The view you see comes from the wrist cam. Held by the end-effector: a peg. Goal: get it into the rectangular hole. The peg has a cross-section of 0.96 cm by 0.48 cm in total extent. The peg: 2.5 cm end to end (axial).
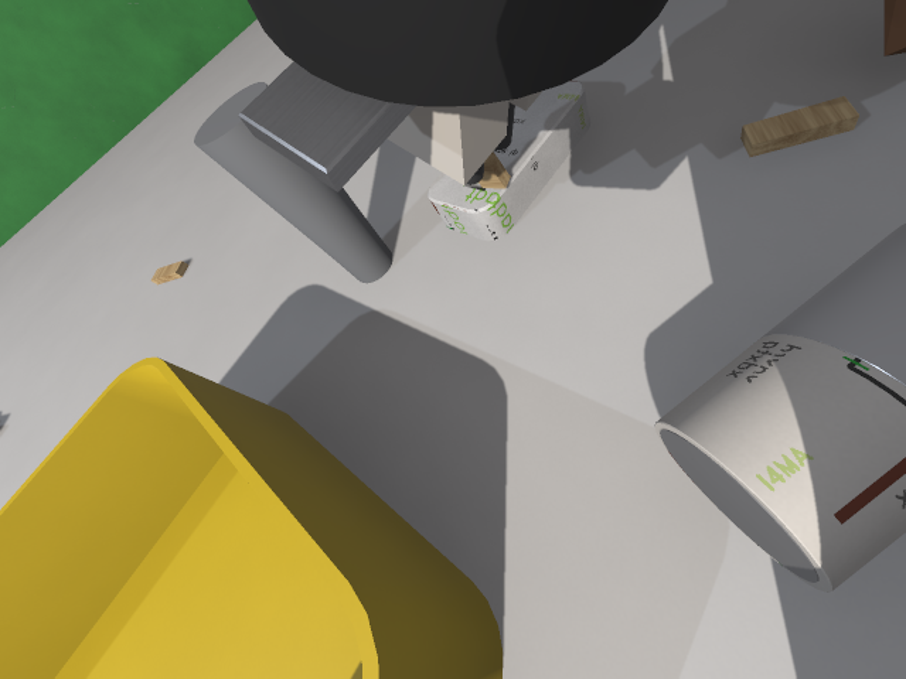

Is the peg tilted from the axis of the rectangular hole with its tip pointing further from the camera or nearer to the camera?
further
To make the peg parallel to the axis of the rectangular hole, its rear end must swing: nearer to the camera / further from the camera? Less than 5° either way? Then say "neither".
further
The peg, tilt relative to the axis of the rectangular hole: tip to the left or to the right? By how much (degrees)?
right, 9°
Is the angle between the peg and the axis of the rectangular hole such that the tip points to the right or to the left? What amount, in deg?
right, 9°
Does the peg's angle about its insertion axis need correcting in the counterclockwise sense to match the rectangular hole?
No.
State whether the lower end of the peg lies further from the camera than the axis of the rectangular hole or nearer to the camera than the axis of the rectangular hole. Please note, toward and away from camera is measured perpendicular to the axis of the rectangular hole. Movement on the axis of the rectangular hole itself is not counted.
nearer
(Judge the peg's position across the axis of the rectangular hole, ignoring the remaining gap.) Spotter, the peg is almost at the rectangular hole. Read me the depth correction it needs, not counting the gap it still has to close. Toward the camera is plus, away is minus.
-8.4 mm
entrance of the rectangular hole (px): [478, 182]
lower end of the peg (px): [496, 182]
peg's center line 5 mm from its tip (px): [490, 173]
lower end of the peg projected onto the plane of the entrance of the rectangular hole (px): [498, 187]
